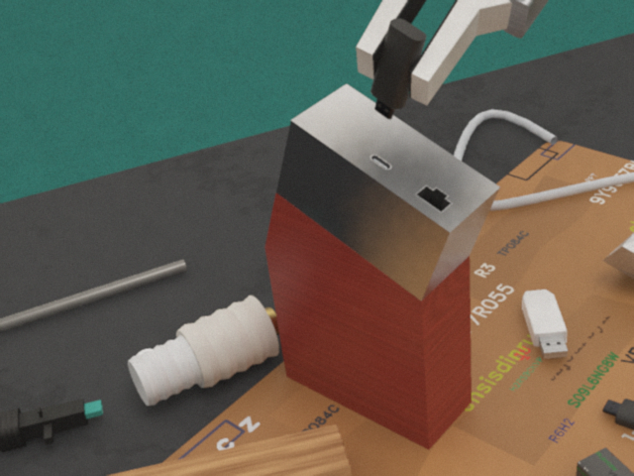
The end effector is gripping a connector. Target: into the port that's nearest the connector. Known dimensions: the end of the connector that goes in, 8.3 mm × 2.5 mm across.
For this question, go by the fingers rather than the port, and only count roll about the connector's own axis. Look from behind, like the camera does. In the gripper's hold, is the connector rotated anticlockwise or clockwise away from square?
It's rotated clockwise by 13.3 degrees.
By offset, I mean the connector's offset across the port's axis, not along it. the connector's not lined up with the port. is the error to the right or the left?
to the left
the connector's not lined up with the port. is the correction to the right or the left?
to the right
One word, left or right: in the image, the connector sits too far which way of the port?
left
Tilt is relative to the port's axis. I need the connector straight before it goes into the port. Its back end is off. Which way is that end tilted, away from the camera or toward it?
Away from the camera.
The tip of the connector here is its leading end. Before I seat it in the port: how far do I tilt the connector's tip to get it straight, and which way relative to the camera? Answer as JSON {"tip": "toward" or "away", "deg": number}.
{"tip": "away", "deg": 3.6}
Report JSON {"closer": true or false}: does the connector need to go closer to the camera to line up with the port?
{"closer": false}
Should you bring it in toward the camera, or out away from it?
Out away from it
